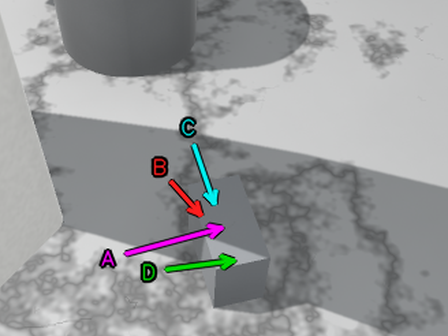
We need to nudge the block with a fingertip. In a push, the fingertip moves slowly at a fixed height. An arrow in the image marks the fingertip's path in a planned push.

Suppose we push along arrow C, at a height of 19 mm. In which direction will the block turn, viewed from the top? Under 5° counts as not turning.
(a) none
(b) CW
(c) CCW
a
